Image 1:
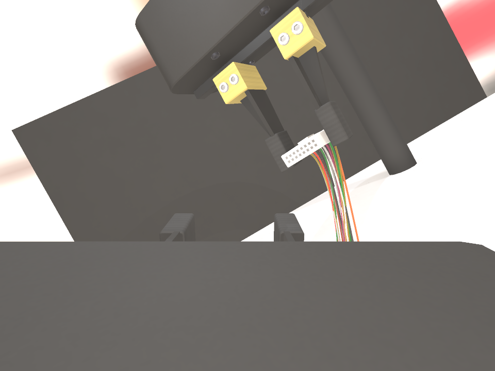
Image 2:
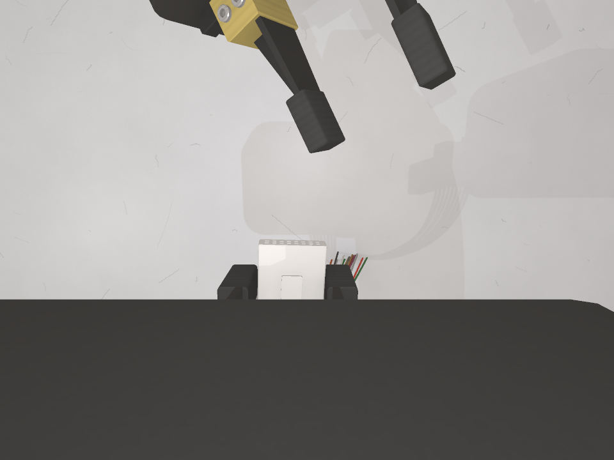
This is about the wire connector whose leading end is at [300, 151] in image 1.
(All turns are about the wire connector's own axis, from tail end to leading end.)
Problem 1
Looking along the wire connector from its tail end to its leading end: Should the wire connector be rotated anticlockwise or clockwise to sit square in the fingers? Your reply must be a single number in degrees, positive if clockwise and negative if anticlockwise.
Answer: -4
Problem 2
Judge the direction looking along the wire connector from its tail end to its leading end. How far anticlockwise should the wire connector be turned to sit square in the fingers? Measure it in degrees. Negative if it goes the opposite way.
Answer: +4
